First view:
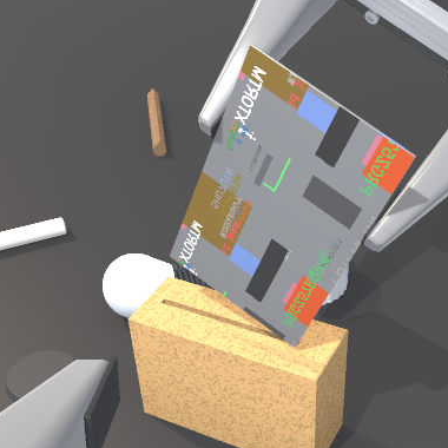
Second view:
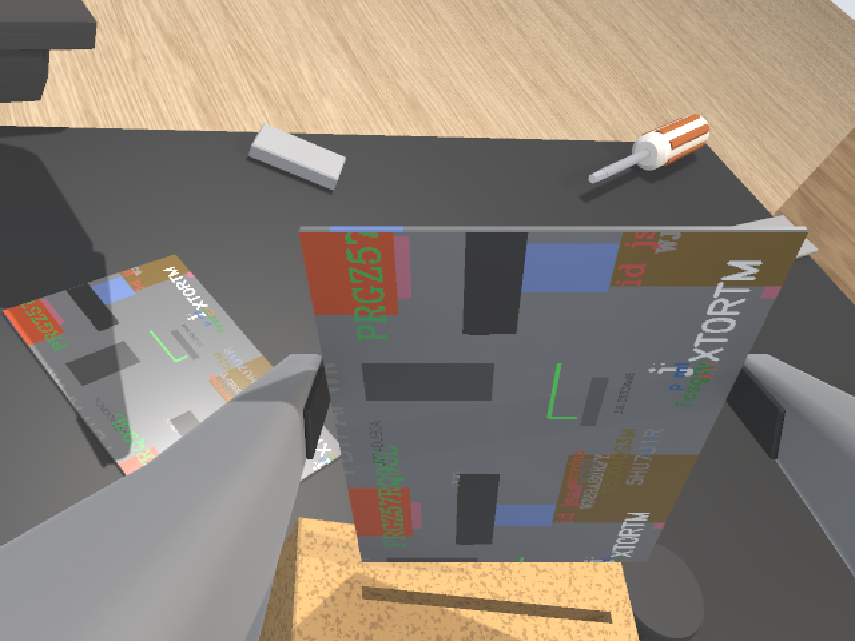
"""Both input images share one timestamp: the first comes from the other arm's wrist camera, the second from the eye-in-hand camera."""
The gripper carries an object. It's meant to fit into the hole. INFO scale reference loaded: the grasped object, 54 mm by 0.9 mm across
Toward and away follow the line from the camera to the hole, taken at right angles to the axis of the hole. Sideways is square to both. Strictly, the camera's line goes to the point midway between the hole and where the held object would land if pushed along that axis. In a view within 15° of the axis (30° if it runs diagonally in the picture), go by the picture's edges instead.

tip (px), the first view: (231, 301)
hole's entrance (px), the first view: (228, 321)
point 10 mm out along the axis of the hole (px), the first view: (227, 299)
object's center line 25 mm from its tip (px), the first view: (256, 252)
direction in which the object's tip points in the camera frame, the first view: [-0.34, 0.60, 0.72]
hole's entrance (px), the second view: (494, 605)
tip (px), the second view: (503, 560)
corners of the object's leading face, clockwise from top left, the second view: (369, 558), (637, 558), (638, 562), (369, 562)
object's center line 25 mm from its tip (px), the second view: (512, 498)
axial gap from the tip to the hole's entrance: 13.0 mm
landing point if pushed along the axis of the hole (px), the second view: (475, 588)
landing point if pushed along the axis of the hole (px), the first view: (233, 329)
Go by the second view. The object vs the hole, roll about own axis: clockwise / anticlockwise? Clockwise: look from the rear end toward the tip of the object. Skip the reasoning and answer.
clockwise
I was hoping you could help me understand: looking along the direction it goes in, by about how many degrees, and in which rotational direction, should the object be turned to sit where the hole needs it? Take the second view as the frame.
4° counterclockwise
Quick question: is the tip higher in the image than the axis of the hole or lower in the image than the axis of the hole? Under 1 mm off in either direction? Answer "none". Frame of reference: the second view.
higher
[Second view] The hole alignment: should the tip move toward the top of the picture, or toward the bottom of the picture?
down
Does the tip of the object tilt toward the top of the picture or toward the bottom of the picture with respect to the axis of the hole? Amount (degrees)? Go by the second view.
14 degrees down
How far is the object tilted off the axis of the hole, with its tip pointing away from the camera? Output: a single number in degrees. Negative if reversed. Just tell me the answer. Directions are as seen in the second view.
19
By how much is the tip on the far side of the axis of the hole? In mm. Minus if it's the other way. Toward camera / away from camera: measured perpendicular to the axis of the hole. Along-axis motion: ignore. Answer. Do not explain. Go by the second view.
-0.7
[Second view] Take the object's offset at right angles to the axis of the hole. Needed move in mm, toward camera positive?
-0.7 mm
